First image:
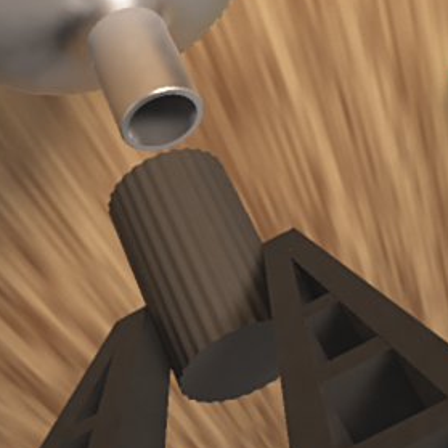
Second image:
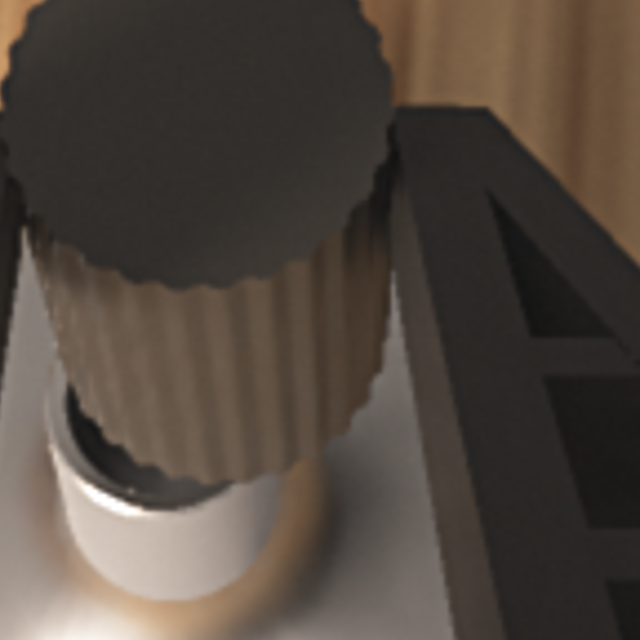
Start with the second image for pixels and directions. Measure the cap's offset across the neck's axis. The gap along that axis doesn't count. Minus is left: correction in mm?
-3 mm
